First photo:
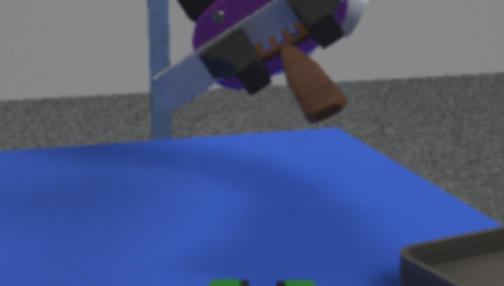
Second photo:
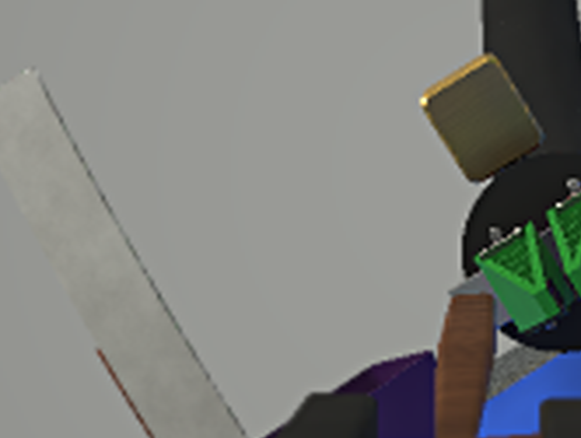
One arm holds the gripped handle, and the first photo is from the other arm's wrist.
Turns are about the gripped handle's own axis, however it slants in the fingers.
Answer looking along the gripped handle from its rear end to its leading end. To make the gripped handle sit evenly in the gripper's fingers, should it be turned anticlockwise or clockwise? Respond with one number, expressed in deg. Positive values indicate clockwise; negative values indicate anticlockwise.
+5
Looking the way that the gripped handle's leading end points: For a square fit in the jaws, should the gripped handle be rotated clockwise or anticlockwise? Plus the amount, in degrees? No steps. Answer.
5° clockwise
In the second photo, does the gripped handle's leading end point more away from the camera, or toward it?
away
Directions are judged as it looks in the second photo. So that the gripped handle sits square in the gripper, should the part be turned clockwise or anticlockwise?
clockwise
